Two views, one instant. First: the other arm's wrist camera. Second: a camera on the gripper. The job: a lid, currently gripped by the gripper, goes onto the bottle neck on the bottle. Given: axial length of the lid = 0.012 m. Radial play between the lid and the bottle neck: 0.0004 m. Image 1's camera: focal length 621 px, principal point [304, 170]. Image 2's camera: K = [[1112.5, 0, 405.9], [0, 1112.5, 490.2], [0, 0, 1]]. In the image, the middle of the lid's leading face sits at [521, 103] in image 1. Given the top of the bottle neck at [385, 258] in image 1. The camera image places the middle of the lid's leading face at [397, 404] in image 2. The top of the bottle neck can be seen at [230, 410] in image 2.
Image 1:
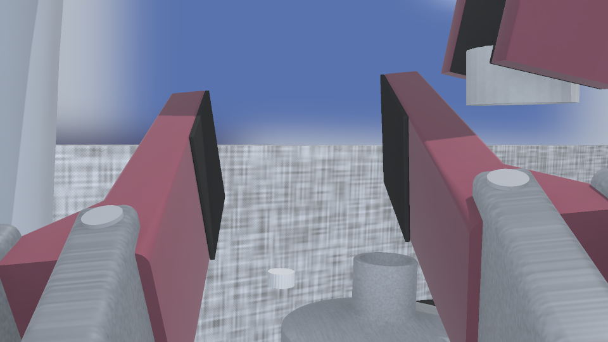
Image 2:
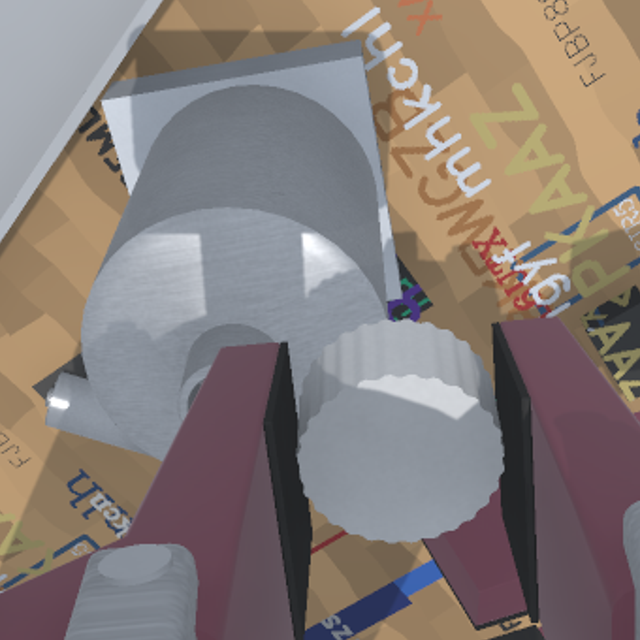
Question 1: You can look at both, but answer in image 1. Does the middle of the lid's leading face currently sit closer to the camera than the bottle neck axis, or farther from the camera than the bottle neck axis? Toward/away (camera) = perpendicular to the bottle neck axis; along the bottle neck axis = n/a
Closer
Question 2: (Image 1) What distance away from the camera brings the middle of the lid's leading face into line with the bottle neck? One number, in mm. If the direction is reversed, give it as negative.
17.9
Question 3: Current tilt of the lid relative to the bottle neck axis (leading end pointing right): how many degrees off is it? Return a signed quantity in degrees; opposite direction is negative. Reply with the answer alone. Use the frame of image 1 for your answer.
3
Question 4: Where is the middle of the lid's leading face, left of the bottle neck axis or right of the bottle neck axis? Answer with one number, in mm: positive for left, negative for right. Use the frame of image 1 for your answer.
-29.0
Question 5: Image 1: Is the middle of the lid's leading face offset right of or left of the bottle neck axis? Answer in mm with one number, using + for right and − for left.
29.0
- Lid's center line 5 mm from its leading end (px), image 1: [521, 80]
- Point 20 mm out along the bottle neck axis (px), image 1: [388, 181]
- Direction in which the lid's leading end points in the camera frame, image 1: [0.02, 1.00, 0.08]
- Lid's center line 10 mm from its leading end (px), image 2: [400, 454]
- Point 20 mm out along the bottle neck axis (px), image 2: [219, 481]
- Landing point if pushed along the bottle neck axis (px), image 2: [384, 266]
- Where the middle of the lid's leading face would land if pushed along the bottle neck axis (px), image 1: [509, 287]
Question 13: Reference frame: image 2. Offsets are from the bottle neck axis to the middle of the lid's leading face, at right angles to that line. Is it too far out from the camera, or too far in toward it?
Too far in toward the camera, 25.8 mm.
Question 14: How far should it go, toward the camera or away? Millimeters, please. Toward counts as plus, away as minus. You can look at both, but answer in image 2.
-25.8 mm
